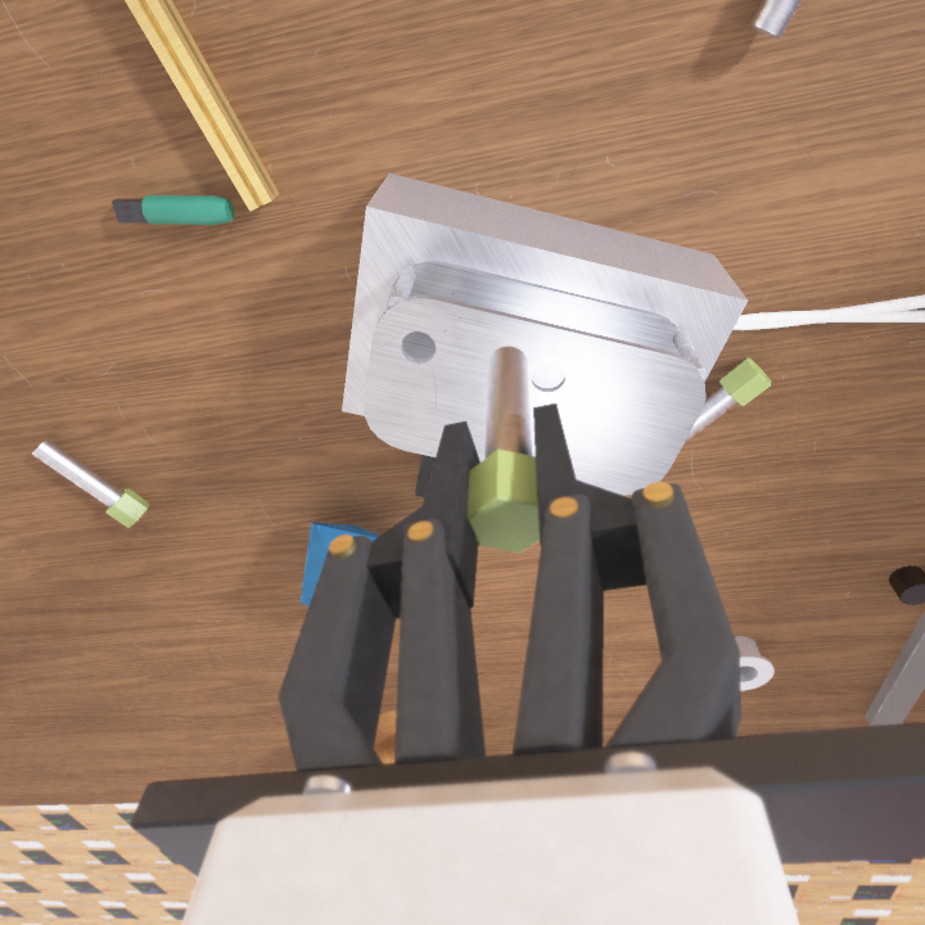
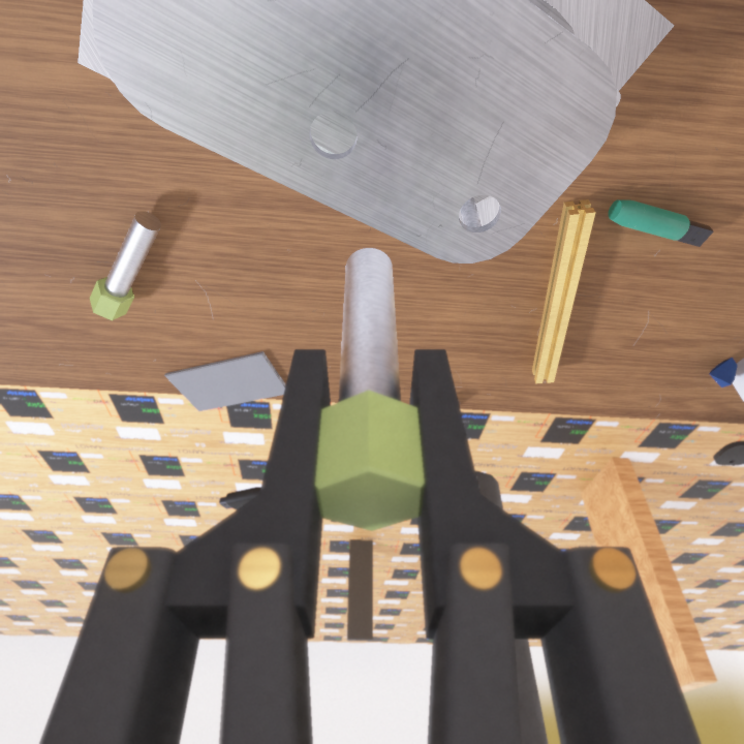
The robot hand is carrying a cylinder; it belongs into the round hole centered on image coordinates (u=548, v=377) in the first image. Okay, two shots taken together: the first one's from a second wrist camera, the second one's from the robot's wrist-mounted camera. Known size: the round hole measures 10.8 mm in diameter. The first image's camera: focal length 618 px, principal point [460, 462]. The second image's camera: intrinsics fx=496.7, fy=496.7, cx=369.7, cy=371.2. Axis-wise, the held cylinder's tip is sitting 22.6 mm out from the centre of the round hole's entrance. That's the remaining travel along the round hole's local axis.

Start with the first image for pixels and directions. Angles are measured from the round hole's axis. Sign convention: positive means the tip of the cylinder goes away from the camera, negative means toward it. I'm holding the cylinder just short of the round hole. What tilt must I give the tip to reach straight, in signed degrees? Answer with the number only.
4

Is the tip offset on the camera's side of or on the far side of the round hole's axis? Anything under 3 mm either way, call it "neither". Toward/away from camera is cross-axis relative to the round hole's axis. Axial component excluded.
camera's side

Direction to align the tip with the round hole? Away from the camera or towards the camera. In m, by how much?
away, 0.0179 m

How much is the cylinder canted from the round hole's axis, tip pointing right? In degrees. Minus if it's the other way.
0

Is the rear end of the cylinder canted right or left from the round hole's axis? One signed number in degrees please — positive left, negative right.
0
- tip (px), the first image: [507, 363]
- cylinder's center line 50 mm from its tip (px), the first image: [508, 493]
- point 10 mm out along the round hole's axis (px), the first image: [549, 394]
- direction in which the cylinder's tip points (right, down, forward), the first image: [0.05, -0.66, 0.75]
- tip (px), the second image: [369, 268]
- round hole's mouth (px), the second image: [333, 136]
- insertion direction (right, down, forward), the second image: [0.00, -0.75, 0.66]
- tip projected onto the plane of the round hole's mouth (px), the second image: [369, 214]
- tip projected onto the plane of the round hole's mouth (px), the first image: [508, 326]
